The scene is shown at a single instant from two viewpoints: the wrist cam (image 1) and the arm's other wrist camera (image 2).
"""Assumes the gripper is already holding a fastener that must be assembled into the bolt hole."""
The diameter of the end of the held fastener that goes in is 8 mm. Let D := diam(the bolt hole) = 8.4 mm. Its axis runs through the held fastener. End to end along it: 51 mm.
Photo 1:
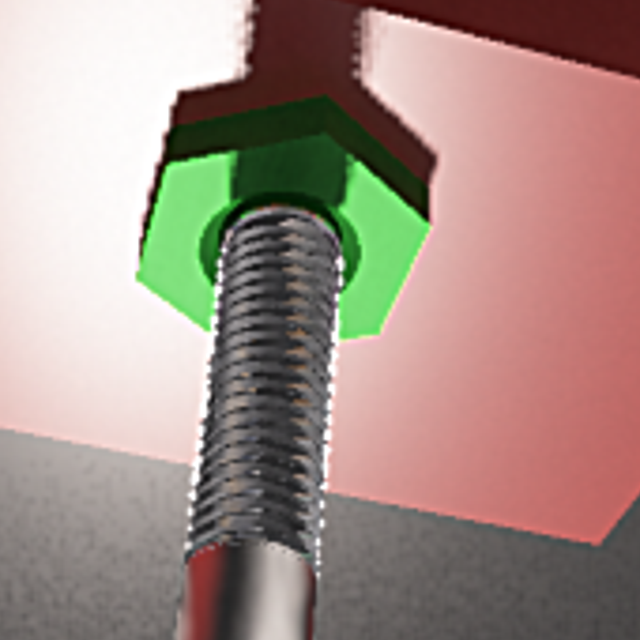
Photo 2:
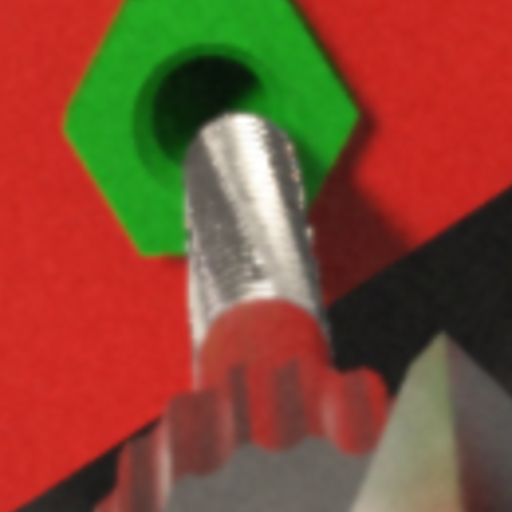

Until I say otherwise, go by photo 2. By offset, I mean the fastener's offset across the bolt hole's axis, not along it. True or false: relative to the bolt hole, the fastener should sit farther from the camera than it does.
False
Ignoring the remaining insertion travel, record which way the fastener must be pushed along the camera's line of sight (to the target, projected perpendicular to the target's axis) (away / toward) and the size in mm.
Toward, 2.1 mm
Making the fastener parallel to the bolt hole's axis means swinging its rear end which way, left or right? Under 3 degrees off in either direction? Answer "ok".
ok
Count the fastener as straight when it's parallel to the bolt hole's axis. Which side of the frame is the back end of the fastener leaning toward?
Right
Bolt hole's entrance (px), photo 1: (279, 254)
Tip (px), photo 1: (282, 250)
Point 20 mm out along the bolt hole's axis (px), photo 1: (270, 493)
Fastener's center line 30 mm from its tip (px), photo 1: (244, 635)
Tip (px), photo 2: (240, 170)
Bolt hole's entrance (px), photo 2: (210, 122)
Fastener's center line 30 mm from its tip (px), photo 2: (267, 402)
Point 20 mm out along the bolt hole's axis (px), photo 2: (209, 264)
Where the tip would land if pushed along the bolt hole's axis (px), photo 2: (239, 153)
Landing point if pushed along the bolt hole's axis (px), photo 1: (283, 221)
